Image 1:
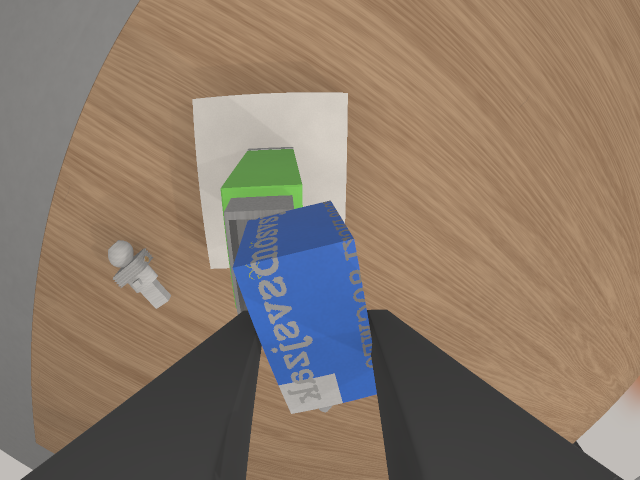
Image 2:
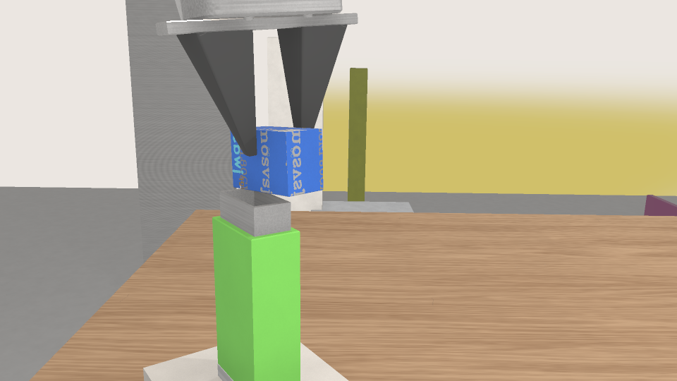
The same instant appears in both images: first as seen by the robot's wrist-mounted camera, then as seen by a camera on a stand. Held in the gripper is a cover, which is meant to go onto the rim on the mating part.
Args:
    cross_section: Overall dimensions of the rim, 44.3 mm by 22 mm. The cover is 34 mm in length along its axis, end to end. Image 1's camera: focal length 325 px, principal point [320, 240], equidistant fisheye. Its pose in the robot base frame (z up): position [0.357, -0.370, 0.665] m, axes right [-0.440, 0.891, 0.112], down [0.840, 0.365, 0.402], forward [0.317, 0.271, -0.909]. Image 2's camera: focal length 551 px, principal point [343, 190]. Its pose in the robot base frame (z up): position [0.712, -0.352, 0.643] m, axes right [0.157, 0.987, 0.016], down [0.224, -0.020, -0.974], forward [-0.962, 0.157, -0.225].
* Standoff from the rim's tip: 3 mm
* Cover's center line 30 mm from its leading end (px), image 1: [315, 333]
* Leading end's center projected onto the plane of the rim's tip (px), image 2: [277, 193]
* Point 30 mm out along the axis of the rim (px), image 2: [252, 143]
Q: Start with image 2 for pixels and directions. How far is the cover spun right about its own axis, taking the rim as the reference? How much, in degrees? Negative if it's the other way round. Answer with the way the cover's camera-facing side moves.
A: 12
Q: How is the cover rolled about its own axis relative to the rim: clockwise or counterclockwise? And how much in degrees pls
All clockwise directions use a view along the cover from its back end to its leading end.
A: Counterclockwise, 12°
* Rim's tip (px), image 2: [253, 196]
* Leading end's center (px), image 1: [306, 278]
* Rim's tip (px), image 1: [263, 273]
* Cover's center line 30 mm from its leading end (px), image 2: [275, 136]
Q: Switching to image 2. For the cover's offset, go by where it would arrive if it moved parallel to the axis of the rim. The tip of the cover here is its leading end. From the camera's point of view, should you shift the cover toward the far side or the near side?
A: The near side
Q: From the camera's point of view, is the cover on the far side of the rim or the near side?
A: The far side
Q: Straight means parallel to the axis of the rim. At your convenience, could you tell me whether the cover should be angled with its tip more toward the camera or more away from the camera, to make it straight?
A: Away
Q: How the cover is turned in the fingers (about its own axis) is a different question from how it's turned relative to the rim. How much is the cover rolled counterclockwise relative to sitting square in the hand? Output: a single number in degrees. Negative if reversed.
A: 12
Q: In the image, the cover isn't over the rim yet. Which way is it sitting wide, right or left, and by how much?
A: Right, 13 mm
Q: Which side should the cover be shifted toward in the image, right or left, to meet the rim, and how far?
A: Left, 13 mm
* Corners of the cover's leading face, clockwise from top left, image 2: [233, 187], [268, 181], [323, 190], [288, 197]
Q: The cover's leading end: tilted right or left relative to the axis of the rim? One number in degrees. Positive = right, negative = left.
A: 2
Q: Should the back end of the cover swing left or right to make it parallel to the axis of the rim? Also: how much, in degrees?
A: Right, 2°
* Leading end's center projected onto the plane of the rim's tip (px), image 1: [305, 274]
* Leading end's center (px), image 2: [277, 188]
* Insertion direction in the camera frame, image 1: [-0.11, -0.40, 0.91]
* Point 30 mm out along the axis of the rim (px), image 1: [259, 330]
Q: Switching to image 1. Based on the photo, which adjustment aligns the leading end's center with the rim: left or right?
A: Left
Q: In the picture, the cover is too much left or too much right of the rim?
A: Too much right
